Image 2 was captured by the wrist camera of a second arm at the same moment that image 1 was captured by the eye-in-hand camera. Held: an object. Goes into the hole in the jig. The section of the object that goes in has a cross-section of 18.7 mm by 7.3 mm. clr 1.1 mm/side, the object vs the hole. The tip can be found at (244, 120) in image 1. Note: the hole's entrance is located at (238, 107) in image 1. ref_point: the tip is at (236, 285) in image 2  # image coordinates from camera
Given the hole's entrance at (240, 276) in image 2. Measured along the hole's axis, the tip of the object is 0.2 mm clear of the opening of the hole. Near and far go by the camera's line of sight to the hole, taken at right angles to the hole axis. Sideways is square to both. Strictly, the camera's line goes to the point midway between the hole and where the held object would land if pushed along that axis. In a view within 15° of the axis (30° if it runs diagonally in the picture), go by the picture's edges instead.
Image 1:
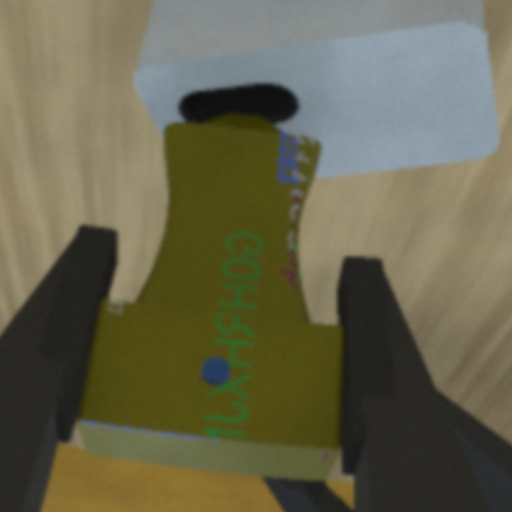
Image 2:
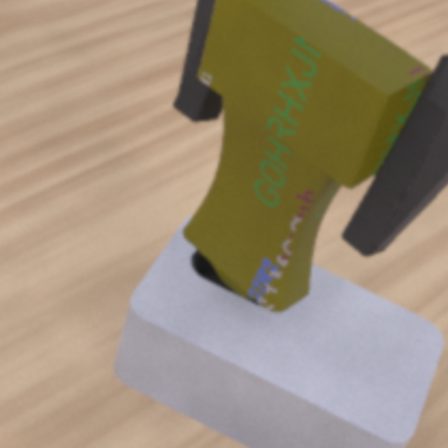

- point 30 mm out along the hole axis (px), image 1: (218, 246)
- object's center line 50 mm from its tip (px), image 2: (304, 92)
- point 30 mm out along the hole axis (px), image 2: (277, 167)
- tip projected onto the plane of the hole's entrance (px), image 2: (236, 286)
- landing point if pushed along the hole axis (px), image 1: (245, 119)
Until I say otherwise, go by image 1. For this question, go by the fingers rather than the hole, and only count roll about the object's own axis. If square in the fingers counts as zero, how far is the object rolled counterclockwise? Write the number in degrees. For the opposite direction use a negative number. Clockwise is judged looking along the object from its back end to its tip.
0
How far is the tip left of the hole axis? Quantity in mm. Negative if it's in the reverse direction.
-1.6
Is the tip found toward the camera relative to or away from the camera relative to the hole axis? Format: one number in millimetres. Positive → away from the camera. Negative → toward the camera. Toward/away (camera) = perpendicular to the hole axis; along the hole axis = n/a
3.1
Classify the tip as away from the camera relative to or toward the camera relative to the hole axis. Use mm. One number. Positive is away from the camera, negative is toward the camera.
3.1
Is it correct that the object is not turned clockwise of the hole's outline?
No
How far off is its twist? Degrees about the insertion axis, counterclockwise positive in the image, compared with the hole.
-21
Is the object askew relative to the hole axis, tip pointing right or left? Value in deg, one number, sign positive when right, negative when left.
-1
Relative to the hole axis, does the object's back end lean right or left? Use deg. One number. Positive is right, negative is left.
1
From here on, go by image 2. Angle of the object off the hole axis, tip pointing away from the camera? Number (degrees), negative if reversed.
0
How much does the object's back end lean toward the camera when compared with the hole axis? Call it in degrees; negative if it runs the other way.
0
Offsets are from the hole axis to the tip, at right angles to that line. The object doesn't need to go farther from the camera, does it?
Yes, it does.
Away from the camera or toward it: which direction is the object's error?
Toward the camera.
